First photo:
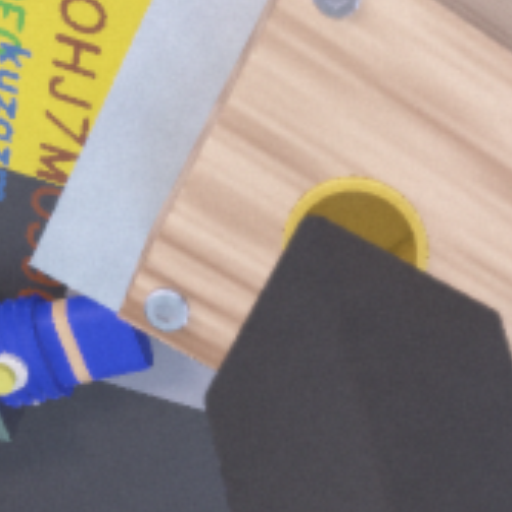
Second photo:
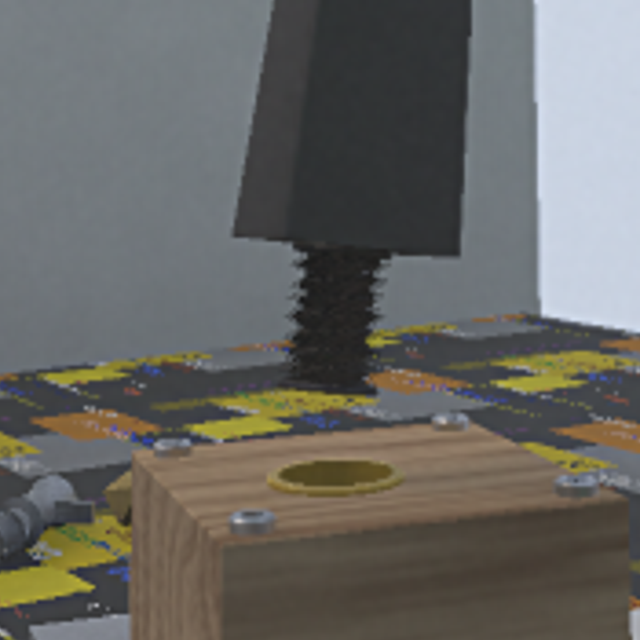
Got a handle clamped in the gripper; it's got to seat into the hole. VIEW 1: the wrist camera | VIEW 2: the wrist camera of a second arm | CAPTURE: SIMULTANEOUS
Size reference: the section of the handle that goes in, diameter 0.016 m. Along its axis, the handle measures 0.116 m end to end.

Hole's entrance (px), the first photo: x=355, y=252
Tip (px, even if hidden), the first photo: x=334, y=289
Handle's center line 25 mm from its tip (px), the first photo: x=357, y=376
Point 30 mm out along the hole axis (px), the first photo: x=343, y=347
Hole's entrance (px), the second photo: x=336, y=472
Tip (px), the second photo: x=326, y=391
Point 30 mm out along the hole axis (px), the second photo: x=335, y=267
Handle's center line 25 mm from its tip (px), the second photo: x=345, y=220
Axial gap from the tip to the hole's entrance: 12 mm
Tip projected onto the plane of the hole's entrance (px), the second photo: x=327, y=476
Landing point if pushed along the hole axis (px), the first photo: x=339, y=253
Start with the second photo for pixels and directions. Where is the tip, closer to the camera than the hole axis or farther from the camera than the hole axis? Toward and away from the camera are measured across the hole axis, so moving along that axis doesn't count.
Closer
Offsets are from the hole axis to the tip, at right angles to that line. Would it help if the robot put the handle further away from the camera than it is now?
Yes
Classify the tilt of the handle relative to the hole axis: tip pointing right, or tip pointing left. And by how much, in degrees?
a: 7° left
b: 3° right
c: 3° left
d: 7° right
a
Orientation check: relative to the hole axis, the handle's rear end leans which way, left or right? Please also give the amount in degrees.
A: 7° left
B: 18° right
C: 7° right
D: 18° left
C
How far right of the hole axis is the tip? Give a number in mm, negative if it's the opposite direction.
-1
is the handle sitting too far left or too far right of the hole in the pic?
too far left
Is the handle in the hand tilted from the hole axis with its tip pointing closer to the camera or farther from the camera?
Closer
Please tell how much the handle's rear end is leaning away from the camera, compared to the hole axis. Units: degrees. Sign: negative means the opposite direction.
7
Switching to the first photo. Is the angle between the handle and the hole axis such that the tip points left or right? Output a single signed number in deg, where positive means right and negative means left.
-10
